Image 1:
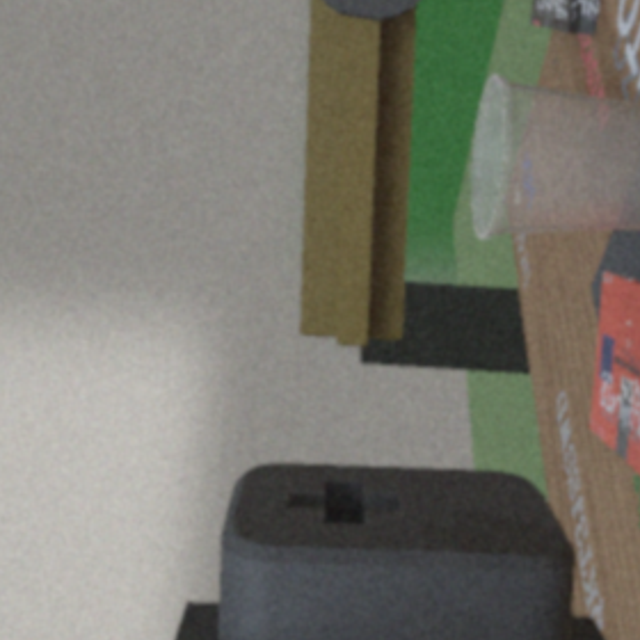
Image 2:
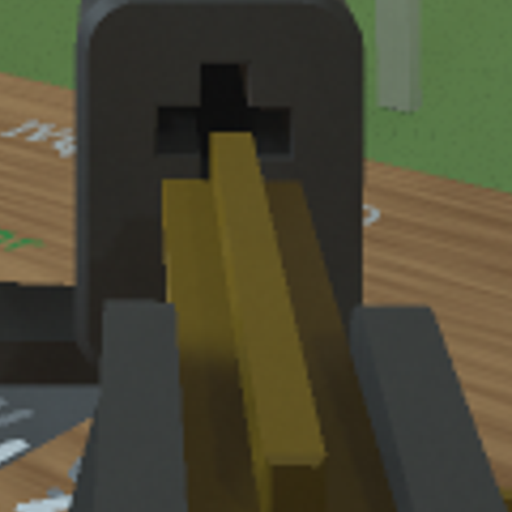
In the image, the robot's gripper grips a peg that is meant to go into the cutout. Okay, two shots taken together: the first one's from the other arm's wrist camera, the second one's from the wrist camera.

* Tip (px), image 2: (231, 198)
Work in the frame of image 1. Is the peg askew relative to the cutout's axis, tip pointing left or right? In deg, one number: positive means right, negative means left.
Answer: 0.0
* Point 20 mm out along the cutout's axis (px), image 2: (236, 197)
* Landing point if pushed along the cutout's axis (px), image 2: (219, 131)
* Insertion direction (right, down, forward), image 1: [-0.03, 0.99, 0.12]
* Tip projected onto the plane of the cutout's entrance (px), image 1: (344, 502)
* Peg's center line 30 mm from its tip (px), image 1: (360, 78)
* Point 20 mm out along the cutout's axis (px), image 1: (351, 338)
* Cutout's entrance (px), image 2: (224, 132)
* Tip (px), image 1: (350, 335)
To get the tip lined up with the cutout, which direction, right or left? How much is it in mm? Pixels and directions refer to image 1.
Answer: 0 mm
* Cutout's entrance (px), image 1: (344, 500)
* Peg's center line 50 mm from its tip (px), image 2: (276, 463)
